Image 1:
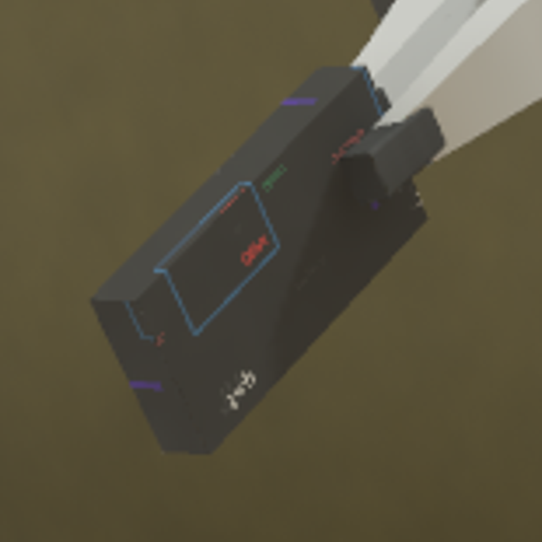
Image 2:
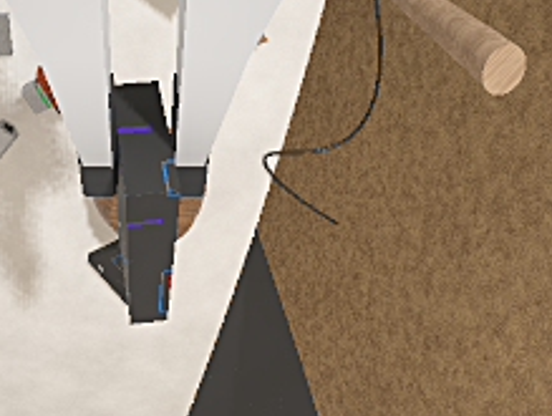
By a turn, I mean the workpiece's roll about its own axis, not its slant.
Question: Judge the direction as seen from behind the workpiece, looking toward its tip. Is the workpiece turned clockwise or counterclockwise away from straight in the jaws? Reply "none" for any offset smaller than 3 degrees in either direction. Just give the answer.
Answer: Counterclockwise

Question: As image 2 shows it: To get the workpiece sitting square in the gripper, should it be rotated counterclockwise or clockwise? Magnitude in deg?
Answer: 8 degrees clockwise
